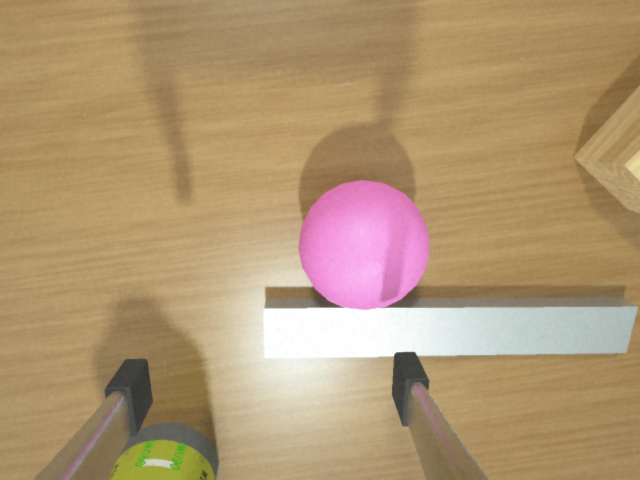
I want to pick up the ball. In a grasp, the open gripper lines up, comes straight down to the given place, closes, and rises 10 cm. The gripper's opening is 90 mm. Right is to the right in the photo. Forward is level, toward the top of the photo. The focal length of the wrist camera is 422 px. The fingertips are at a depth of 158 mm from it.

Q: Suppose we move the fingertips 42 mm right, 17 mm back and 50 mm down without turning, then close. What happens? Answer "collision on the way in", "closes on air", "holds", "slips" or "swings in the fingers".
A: closes on air
